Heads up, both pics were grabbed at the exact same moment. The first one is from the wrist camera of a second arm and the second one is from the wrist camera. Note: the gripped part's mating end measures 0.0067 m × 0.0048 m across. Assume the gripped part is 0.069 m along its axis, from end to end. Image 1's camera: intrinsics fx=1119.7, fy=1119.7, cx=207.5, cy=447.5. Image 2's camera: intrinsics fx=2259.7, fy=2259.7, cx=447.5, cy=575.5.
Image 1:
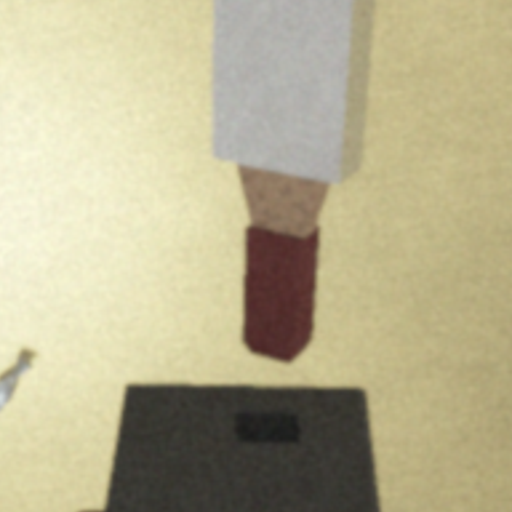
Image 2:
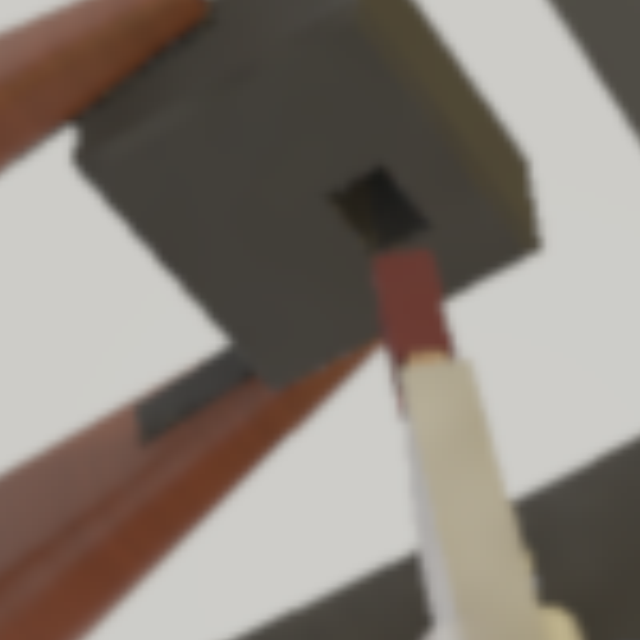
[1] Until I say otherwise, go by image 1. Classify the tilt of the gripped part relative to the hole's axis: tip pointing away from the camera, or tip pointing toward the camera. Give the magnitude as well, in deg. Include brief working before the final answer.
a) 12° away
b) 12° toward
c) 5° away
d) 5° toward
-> Tip at x=277, y=352
30 mm back along its center line: x=289, y=87
If it were straight, that would be at x=288, y=96
The difference has a component of 10.7 px away from the camera
At about 3.83 px/mm, that's 10.7 / 3.83 = 2.8 mm
Its tail end leans asin(2.8 / 30) = 5° that way, so its tip points toward the camera
Answer: d
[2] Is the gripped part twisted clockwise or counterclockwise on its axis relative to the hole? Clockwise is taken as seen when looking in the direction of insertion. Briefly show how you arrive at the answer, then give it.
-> Across its tip, its midline runs from x=257, y=347 to x=296, y=358
Matched to the hole, that would run from x=254, y=352 to x=299, y=353
So it's rolled about 29° clockwise
Answer: clockwise
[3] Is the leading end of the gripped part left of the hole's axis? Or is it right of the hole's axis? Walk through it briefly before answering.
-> Tip at x=277, y=352, hole at x=267, y=426
Gap along the axis ≈ 9.6 mm
Pushed straight in, it lands at x=274, y=419
Its miss has a component of 6.3 px right
Scale that way ≈ 8.4 px/mm
Offset = 6.3 / 8.4 = 0.8 mm
Answer: right
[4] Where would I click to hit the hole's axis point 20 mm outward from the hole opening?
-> x=273, y=279
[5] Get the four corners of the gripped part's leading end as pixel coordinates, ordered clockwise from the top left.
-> x=249, y=353, x=265, y=340, x=304, y=351, x=289, y=365
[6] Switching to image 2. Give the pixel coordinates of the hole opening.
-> x=378, y=212
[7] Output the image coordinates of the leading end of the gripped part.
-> x=402, y=277
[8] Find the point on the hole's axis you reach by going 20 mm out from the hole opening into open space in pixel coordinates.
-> x=390, y=356
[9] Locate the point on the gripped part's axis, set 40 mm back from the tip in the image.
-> x=478, y=595
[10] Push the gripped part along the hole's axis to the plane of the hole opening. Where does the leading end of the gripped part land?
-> x=396, y=211
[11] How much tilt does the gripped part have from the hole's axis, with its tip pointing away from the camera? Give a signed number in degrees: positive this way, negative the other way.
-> 2
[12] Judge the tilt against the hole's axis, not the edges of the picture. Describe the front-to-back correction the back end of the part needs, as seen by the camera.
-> Leaning away from the camera
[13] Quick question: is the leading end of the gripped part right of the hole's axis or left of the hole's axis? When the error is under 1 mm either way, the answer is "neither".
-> right
